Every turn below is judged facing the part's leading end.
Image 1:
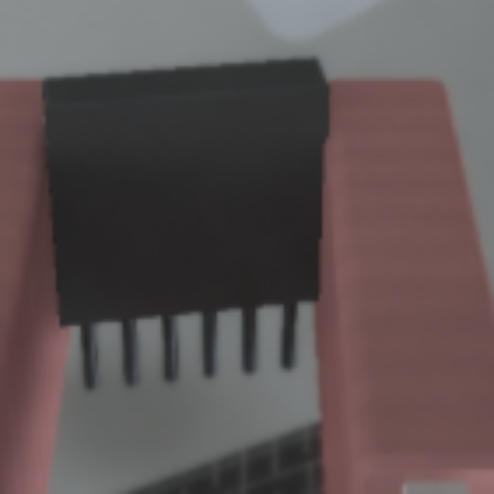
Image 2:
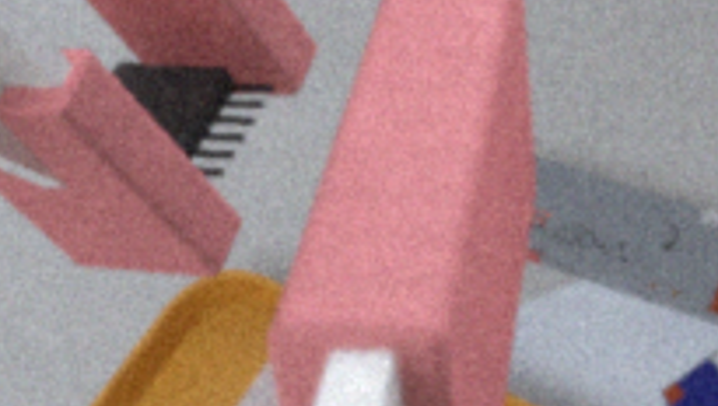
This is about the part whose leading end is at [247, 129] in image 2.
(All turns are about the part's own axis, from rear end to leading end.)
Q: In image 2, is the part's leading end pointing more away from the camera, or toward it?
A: Toward
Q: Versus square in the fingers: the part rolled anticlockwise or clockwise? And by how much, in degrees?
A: Clockwise, 8.8 deg
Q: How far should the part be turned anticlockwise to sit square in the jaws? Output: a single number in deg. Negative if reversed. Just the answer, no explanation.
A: 8.8
